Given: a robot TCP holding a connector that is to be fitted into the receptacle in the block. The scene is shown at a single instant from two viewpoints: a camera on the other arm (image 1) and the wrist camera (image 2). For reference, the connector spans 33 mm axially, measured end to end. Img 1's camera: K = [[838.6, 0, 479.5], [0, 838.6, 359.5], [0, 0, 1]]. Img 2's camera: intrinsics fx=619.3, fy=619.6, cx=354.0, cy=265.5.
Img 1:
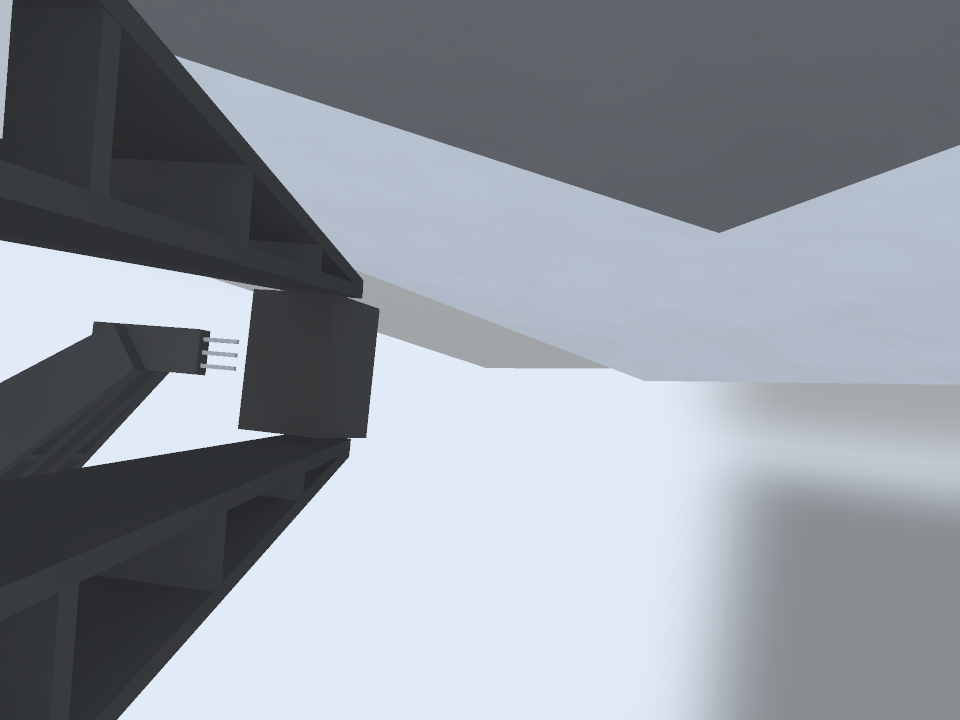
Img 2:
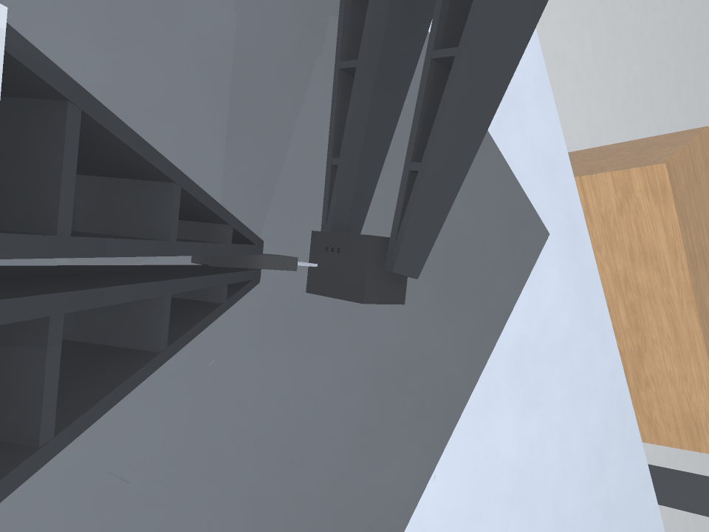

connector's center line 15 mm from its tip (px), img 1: [170, 349]

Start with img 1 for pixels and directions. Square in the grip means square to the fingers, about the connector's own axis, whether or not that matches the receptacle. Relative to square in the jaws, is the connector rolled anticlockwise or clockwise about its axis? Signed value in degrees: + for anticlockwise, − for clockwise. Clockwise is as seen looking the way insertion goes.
0
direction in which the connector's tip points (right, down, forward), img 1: [0.95, 0.07, -0.31]
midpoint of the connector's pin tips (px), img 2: [310, 264]
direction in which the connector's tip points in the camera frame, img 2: [0.73, 0.05, 0.68]
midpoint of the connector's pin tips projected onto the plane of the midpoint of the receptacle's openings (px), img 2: [334, 266]

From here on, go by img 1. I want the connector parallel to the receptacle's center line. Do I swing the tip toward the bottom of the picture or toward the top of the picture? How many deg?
0°
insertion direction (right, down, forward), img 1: [0.95, 0.07, -0.31]
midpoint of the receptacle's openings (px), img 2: [332, 249]
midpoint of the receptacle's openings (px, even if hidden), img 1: [262, 347]
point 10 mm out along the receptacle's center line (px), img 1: [215, 344]

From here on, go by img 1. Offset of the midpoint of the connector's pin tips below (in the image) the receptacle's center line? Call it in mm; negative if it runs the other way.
1.8

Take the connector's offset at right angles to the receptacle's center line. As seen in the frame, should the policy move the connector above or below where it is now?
Above

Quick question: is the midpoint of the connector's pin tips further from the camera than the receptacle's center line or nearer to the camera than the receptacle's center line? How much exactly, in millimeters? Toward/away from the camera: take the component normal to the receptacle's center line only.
4.3 mm further
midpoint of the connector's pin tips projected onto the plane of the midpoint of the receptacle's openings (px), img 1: [274, 358]
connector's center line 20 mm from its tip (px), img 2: [247, 260]
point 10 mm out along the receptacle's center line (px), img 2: [303, 247]
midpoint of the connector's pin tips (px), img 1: [236, 355]
